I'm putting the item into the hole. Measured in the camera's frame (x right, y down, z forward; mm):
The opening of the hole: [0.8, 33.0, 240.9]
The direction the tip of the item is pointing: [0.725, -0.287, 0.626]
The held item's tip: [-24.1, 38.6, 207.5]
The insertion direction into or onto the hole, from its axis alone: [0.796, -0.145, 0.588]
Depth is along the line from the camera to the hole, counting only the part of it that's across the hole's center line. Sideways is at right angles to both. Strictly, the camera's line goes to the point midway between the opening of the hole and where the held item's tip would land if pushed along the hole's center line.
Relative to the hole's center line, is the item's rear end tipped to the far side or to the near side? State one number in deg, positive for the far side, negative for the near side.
-2

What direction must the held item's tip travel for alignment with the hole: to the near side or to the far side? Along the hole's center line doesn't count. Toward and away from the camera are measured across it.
far side

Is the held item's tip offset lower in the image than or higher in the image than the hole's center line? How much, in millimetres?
lower, 3.1 mm

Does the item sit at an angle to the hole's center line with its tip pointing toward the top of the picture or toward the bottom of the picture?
up
